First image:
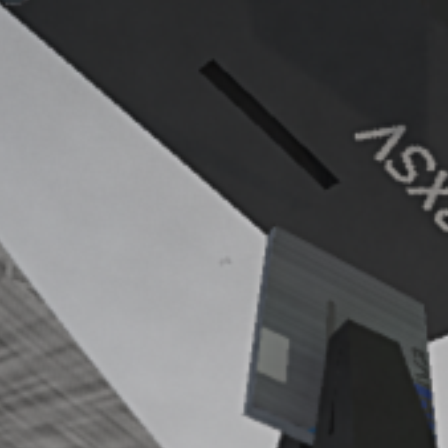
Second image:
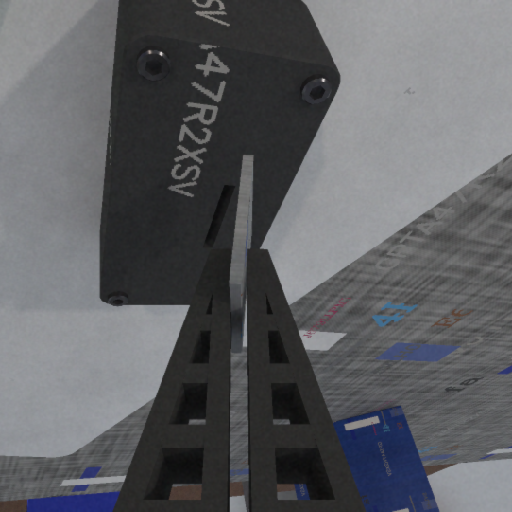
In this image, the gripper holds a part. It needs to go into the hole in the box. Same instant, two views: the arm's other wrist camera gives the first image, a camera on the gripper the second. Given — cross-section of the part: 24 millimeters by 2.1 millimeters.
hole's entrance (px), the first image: (271,127)
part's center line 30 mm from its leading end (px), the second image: (237,312)
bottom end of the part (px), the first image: (348,270)
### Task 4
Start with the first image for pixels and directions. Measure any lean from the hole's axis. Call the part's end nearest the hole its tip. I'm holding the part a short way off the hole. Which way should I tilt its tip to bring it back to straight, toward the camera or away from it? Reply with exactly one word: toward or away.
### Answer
toward
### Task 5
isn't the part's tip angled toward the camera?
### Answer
no
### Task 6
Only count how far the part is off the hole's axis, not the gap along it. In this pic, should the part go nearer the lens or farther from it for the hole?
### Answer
Nearer
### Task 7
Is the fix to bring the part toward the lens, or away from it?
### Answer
Toward the lens, 11.3 mm.
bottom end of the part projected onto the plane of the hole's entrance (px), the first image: (360,218)
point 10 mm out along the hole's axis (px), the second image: (223,249)
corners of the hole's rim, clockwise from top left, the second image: (224,184), (235,185), (212,248), (202,247)
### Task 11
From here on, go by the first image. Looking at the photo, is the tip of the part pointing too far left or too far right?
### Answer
It's pointing too far left.
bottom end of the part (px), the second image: (247,197)
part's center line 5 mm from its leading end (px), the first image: (347,293)
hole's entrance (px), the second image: (217,218)
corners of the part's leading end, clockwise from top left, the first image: (275,224), (423,303), (414,313), (267,235)
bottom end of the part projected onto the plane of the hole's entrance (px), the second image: (240,164)
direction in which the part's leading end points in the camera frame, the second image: [0.08, -0.78, 0.62]
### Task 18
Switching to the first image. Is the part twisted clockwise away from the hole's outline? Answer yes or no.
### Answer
No
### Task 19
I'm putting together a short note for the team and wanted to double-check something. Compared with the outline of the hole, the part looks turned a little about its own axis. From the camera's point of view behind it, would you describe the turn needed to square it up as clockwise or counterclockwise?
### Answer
Clockwise
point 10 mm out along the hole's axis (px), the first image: (252,175)
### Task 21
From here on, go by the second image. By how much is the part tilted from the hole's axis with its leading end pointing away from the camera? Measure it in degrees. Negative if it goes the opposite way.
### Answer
4
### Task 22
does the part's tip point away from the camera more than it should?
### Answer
yes
